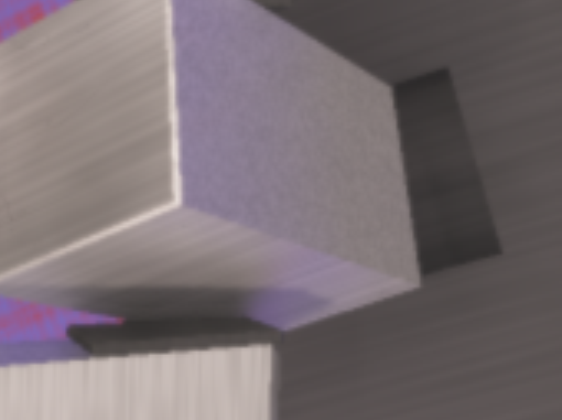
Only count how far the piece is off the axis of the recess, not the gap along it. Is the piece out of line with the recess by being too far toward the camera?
No
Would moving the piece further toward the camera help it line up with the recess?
Yes
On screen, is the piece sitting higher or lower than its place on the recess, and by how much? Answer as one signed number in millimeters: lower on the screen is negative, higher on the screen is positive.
-3 mm
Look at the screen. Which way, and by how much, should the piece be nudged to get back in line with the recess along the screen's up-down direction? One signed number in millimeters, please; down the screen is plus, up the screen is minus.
-3 mm
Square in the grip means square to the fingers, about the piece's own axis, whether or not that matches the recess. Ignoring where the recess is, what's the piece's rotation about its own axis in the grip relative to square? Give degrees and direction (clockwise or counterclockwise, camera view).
20.6° counterclockwise
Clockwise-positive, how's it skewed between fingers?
-20.6°
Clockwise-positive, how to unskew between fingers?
+20.6°
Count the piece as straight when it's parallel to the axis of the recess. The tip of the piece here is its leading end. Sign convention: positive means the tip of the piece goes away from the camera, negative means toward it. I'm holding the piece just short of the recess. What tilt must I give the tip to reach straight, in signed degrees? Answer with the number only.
17.2
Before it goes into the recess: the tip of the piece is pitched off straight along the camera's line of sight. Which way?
Toward the lens
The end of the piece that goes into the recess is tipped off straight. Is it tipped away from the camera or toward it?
toward
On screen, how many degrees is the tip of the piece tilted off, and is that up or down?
17.0°, down
